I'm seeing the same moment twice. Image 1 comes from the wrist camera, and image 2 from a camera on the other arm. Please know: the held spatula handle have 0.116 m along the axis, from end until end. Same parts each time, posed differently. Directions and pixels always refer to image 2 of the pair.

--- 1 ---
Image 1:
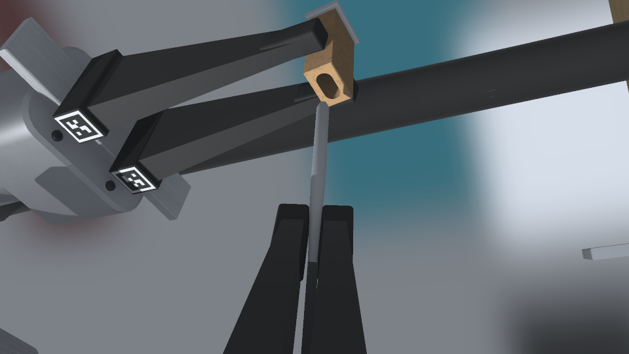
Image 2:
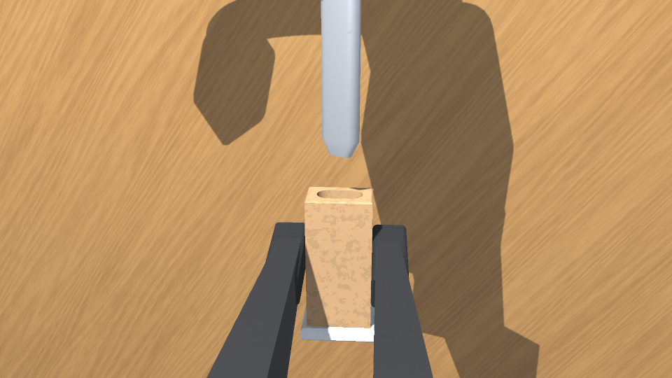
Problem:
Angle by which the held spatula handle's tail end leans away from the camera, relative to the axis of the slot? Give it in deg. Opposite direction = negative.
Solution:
0.5
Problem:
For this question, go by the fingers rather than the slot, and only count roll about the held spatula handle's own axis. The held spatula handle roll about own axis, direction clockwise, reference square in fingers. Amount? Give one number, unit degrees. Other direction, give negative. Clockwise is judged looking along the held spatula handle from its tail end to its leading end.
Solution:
3.8
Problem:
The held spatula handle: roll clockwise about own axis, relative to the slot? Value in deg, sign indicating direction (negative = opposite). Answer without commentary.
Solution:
30.6

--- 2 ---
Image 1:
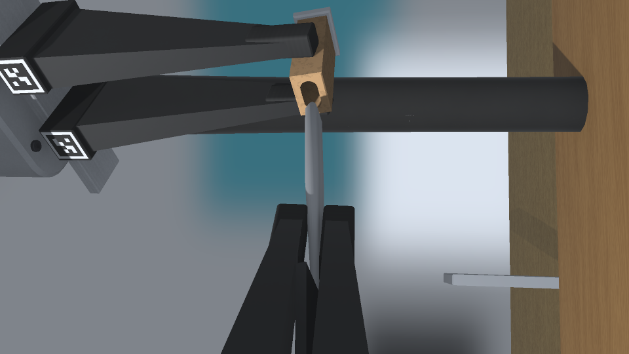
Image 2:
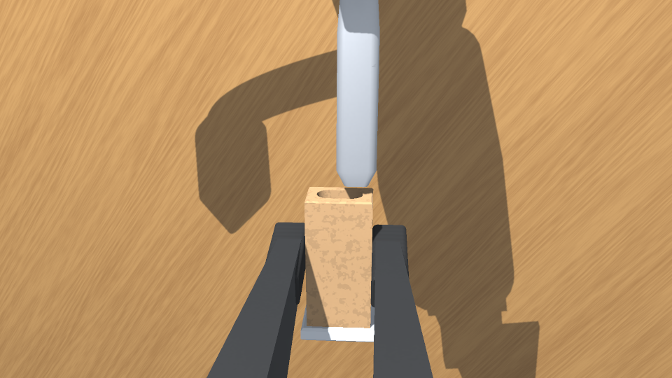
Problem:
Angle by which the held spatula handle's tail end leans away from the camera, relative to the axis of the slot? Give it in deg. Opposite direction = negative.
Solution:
4.1
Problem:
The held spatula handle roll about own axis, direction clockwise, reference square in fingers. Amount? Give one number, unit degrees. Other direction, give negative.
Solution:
-12.9
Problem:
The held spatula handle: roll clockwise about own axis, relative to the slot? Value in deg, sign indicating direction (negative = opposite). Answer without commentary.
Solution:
-1.5

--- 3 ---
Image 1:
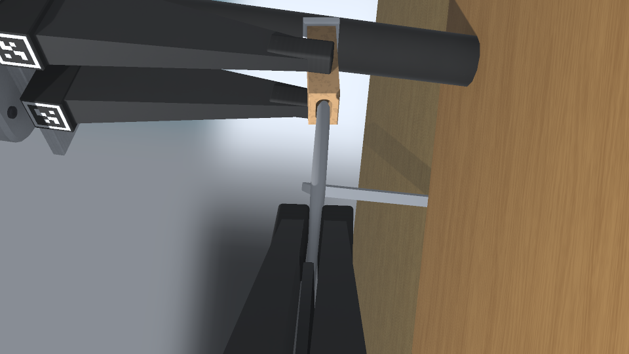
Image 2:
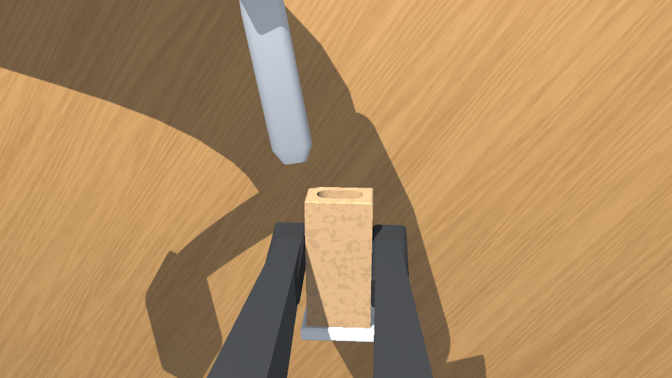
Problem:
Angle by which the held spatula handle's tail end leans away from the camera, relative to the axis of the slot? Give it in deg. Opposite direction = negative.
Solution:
-4.2
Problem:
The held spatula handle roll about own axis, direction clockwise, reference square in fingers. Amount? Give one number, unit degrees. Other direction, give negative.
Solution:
0.5
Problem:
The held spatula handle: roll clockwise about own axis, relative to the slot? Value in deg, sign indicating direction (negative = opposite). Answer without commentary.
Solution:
-2.0
